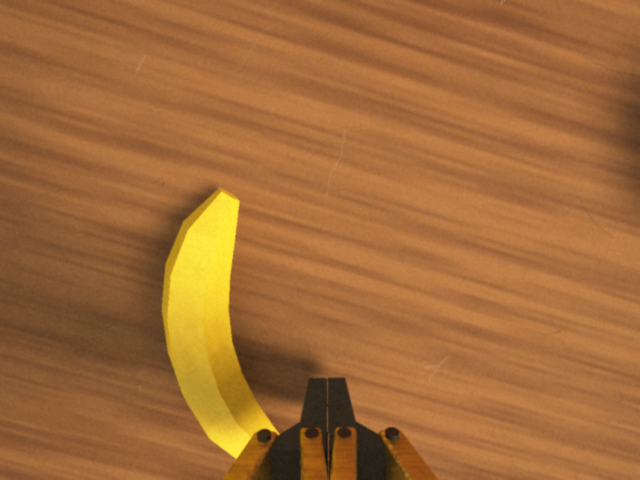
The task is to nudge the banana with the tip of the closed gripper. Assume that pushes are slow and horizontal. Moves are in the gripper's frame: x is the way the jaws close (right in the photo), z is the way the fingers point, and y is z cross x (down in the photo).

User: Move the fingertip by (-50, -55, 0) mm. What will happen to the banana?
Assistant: It slides, and turns counterclockwise by about 15° (seen from above).
